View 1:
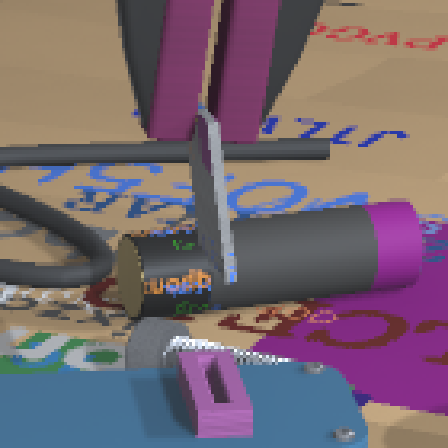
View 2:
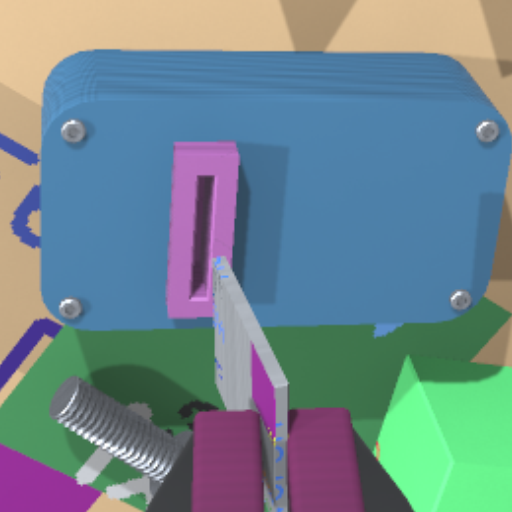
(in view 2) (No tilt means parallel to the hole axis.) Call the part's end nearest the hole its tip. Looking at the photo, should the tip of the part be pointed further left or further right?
It should be pointed further right.

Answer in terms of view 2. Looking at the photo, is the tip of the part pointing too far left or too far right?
It's pointing too far left.

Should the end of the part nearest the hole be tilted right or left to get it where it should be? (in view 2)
right

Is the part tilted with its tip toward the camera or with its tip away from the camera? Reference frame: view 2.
It's tilted 2° with its tip toward the camera.

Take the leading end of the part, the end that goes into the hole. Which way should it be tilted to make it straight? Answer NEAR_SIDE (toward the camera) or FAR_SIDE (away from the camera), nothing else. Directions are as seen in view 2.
FAR_SIDE

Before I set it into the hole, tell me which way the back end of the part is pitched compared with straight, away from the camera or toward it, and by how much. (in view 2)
Away from the camera by 2°

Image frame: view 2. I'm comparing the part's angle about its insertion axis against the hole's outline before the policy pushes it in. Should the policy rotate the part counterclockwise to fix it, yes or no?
No.
